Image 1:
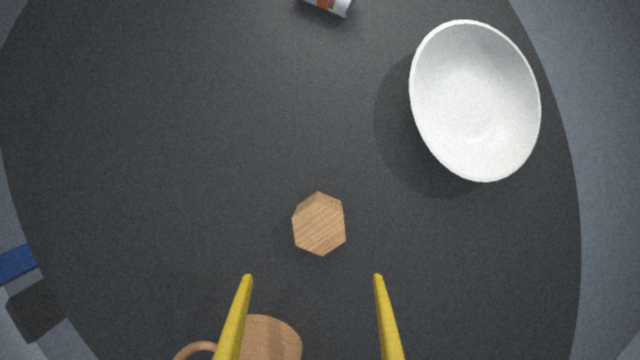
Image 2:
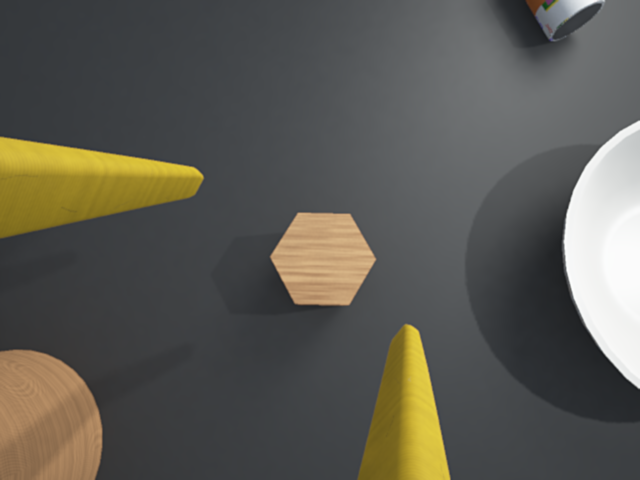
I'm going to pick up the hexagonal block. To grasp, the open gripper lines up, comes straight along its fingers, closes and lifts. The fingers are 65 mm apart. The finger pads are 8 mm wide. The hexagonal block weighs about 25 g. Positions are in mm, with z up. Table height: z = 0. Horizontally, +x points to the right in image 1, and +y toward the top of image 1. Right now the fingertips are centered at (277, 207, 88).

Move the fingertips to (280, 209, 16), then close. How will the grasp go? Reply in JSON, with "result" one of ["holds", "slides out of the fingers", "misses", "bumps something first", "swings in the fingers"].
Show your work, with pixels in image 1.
Open fingertips: (280, 229) and (362, 228)
Their height above the table: 16 mm
Way in: clear.
The fingers overlap it by 24 mm from their tips.
Width at the pads: 35 mm
Once gripped, the pads press on it head-on.
Weight: about 25 g
Center of mass: (319, 221)
The pads can hold that.
Answer: {"result": "holds"}

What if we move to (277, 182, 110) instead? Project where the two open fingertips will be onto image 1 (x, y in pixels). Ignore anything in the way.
(247, 337) and (375, 339)

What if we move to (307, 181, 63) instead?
(311, 294) and (408, 289)

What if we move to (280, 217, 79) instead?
(261, 254) and (378, 253)

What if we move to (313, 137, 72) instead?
(319, 349) and (409, 343)

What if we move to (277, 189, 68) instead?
(263, 285) and (365, 285)

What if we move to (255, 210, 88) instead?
(214, 268) and (331, 271)

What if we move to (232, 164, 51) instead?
(216, 296) and (298, 301)
